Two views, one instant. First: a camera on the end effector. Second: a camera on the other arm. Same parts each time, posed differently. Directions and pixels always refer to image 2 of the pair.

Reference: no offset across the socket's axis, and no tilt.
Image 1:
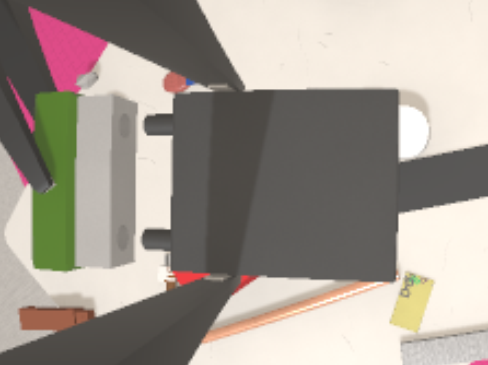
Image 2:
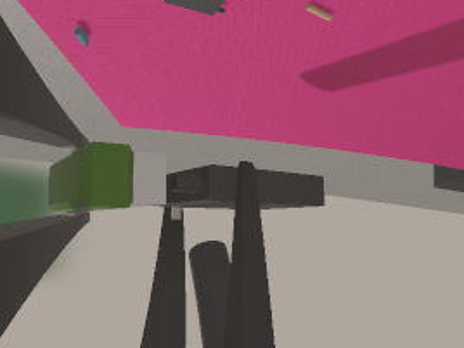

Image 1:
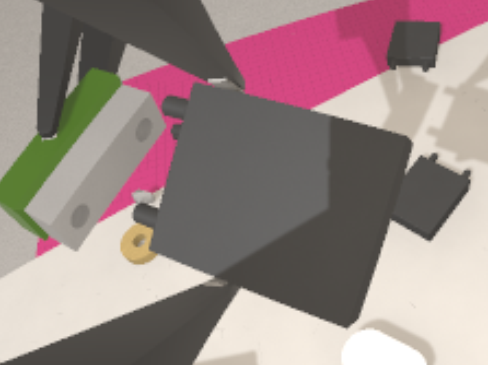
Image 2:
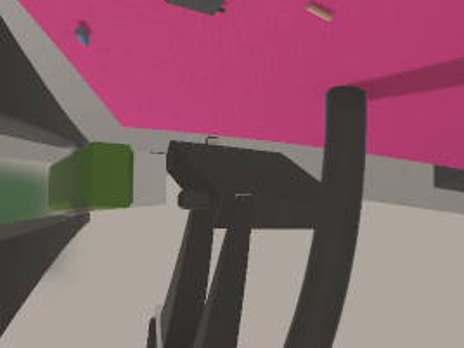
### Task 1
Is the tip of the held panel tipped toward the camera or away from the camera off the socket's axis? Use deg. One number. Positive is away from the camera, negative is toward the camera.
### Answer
4
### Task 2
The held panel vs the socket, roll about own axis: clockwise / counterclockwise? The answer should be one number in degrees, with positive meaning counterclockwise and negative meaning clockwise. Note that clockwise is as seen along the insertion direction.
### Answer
32
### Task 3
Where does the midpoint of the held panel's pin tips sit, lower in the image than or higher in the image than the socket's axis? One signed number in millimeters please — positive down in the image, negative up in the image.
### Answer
-3.1
